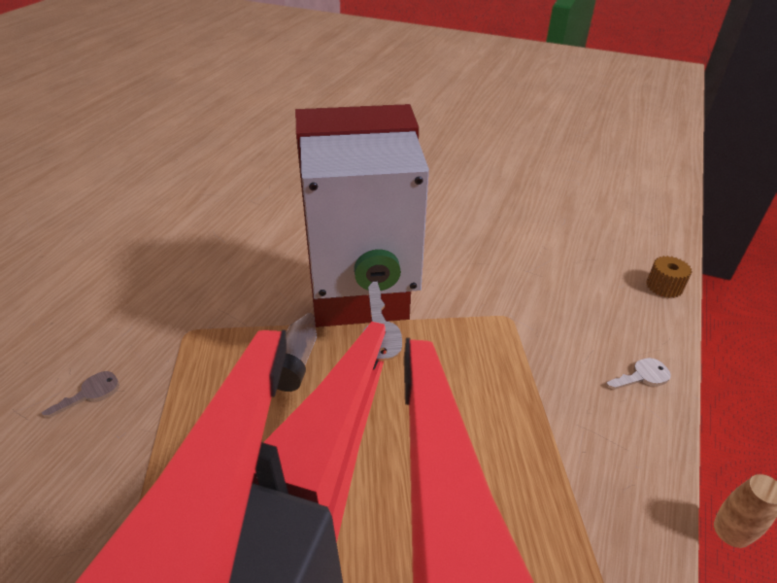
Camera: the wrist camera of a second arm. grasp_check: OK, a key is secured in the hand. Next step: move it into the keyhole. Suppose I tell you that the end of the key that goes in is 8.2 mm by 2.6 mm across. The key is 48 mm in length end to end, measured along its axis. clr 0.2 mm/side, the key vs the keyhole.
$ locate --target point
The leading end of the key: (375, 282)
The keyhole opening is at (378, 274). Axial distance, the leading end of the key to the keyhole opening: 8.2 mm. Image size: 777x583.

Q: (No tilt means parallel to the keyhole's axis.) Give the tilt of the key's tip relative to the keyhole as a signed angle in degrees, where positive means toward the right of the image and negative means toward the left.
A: +2.8°
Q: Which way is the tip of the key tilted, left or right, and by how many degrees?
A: Right, 2.8 degrees
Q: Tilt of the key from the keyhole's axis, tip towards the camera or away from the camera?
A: Towards
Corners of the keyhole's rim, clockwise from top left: (370, 272), (385, 271), (385, 275), (370, 276)
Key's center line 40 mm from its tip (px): (382, 346)
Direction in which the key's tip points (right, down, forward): [-0.12, -0.88, 0.46]
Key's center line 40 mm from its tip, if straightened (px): (383, 331)
